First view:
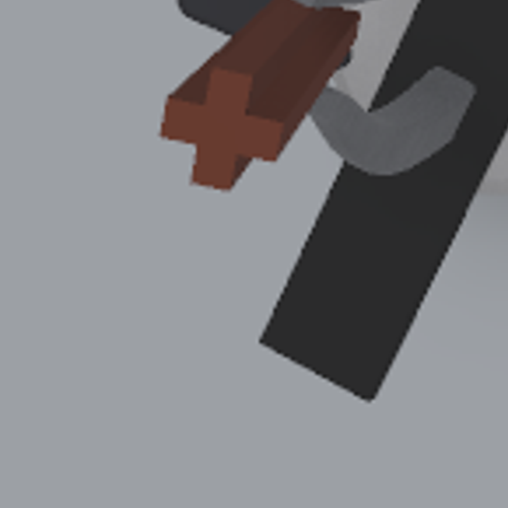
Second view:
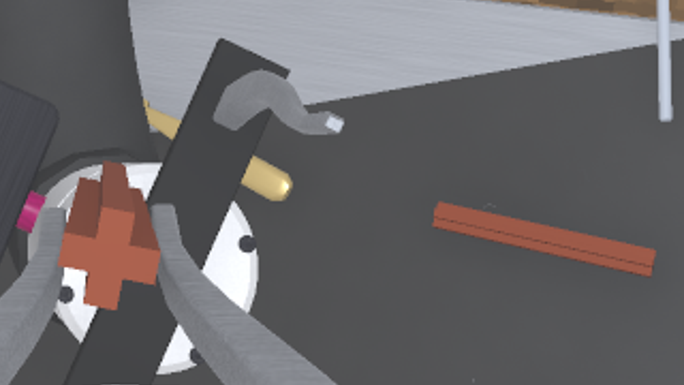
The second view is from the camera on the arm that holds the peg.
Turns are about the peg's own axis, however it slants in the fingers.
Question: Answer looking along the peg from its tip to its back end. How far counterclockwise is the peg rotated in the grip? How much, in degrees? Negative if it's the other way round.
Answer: 13.0
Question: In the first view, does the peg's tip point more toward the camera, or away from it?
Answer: Toward
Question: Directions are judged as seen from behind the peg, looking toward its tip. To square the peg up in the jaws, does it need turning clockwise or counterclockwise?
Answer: Counterclockwise
